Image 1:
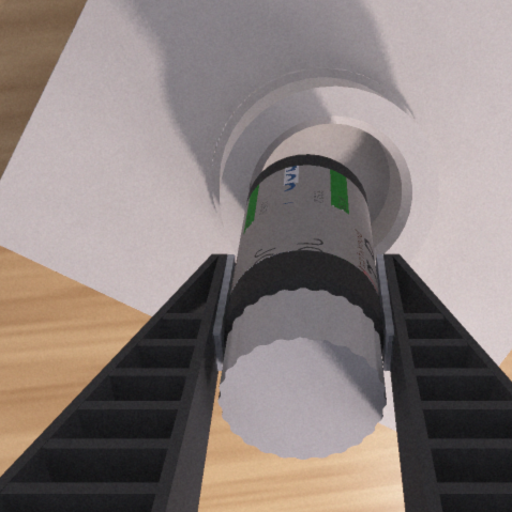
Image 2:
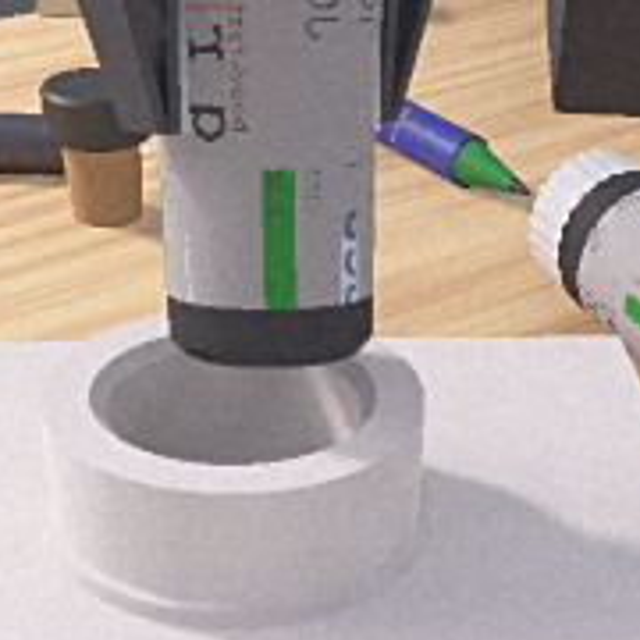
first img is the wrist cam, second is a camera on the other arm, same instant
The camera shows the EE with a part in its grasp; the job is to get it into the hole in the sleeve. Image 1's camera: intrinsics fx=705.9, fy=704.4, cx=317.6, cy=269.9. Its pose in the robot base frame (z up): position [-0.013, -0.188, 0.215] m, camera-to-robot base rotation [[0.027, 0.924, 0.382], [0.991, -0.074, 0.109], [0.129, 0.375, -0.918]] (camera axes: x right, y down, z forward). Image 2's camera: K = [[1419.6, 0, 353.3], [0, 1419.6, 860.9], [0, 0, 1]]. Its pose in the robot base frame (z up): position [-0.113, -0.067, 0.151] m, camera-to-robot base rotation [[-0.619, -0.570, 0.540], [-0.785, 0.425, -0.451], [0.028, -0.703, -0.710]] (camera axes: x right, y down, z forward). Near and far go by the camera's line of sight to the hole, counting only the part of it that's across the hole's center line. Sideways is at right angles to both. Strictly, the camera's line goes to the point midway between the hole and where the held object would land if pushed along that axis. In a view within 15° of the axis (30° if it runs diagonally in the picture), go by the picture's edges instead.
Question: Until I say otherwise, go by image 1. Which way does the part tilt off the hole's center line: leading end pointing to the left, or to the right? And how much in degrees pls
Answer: 11 degrees right
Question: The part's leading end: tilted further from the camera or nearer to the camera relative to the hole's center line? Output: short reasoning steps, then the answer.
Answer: Leading end at (307, 205)
50 mm back along its center line: (303, 351)
If it were straight, that would be at (343, 296)
The difference has a component of 37.7 px further from the camera
At about 5.49 px/mm, that's 37.7 / 5.49 = 6.9 mm
Its back end leans asin(6.9 / 50) = 8° that way, so its leading end points nearer to the camera
Final answer: nearer
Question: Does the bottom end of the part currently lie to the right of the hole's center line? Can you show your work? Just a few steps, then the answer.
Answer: Leading end at (307, 205), hole at (331, 199)
Gap along the axis ≈ 4.3 mm
Pushed straight in, it lands at (305, 199)
Its miss has a component of 24.0 px to the left
Scale that way ≈ 4.35 px/mm
Offset = 24.0 / 4.35 = 5.5 mm
Final answer: no
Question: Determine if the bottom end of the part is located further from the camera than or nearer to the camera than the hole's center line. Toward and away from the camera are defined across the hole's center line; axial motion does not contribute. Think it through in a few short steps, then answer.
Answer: Image 1: leading end at (307, 205), hole at (331, 199)
Image 2: leading end at (271, 349), hole at (233, 391)
Let g be the gap along the axis, d the offset away from image 1's camera, and s the offset to the right in image 1
s ≈ -5.5 mm
In image 1 it looks -1.3 mm out along the axis: 0.32 g + 0.95 d + 0.05 s = -1.3
In image 2 it looks 5.3 mm out along the axis: 0.89 g + 0.25 d - 0.38 s = 5.3
Solving: g = 4.3 mm, d = -2.5 mm
Final answer: nearer
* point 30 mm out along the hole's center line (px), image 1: (354, 243)
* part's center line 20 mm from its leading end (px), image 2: (267, 183)
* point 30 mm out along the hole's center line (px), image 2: (225, 153)
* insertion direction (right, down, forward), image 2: [-0.03, 0.70, 0.71]
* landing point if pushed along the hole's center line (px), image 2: (272, 380)
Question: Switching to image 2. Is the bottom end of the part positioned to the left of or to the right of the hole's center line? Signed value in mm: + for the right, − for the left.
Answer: +5.2
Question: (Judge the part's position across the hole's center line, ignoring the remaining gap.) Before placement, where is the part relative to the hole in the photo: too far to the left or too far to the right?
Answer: It's too far to the right.
